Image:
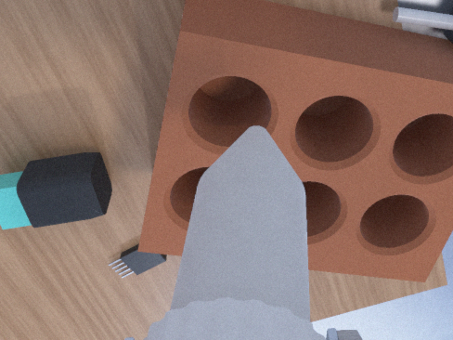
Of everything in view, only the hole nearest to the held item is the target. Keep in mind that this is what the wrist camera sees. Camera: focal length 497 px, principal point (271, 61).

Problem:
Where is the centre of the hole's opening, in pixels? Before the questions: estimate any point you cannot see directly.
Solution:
(230, 116)
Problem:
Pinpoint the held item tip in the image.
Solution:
(256, 134)
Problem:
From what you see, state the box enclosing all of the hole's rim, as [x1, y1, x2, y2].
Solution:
[188, 79, 271, 150]
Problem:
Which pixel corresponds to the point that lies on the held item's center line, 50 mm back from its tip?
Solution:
(240, 310)
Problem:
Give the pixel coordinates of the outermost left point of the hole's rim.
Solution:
(188, 119)
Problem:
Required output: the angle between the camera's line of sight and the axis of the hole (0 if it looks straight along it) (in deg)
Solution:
33°
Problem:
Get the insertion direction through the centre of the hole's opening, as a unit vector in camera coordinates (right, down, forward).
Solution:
[-0.09, -0.44, 0.89]
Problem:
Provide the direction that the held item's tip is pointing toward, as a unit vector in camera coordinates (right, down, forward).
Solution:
[0.03, -0.50, 0.86]
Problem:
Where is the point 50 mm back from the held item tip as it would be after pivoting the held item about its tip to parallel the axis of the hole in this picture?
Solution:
(275, 297)
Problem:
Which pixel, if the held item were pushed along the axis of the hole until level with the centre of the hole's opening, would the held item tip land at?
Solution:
(251, 89)
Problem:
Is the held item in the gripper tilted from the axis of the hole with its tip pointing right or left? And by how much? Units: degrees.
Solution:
right, 7°
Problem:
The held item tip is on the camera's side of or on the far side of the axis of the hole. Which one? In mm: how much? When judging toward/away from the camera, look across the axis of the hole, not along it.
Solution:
camera's side, 9.1 mm
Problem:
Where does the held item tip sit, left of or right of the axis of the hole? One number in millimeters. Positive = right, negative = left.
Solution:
7.2
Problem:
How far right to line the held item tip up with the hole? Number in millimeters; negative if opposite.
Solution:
-7.2
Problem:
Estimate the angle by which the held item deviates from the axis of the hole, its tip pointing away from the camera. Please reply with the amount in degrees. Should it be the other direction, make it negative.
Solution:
-3
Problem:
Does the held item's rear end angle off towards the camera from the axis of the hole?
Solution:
no
